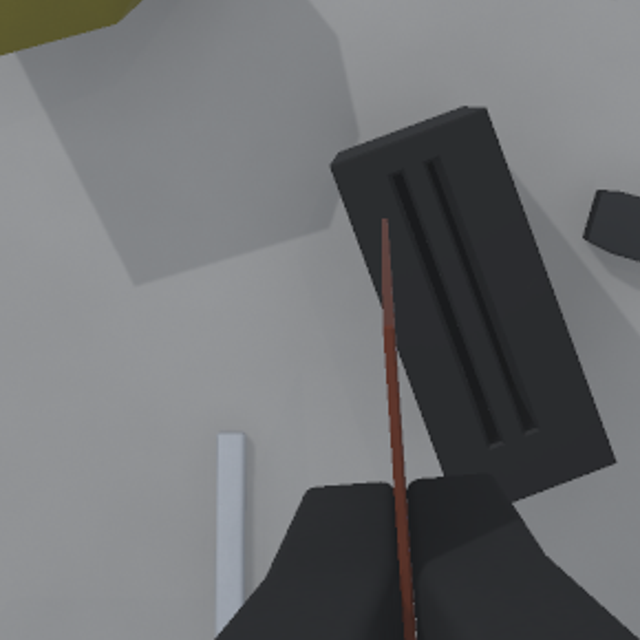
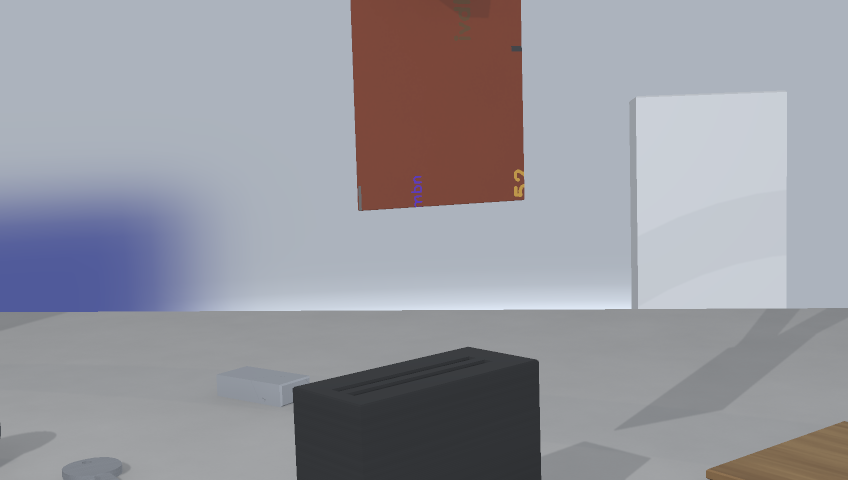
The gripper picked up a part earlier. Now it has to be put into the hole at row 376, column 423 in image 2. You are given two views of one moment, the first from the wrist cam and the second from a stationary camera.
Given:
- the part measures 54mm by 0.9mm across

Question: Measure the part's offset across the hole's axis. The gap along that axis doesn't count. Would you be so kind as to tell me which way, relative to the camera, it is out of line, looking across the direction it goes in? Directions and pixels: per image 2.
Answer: Toward the camera

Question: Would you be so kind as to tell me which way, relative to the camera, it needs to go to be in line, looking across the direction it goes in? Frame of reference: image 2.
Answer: Away from the camera

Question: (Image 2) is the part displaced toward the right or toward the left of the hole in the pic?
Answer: toward the right
